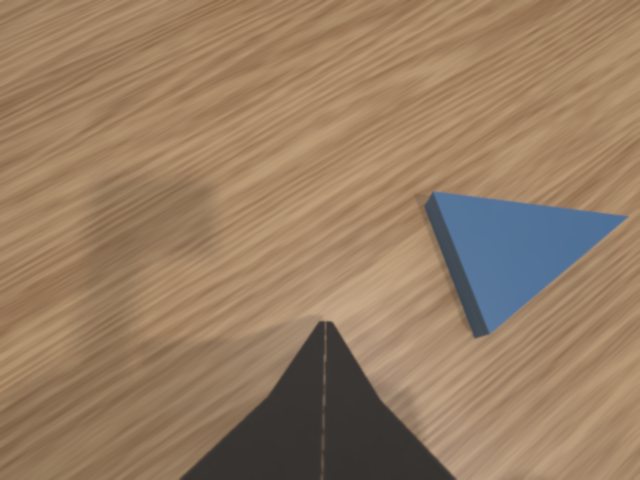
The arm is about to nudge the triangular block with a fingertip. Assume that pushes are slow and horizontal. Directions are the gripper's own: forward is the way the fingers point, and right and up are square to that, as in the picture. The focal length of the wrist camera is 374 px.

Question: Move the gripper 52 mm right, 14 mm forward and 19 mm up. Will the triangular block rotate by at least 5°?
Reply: No

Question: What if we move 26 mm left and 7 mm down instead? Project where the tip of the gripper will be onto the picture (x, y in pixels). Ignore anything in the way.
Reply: (247, 344)
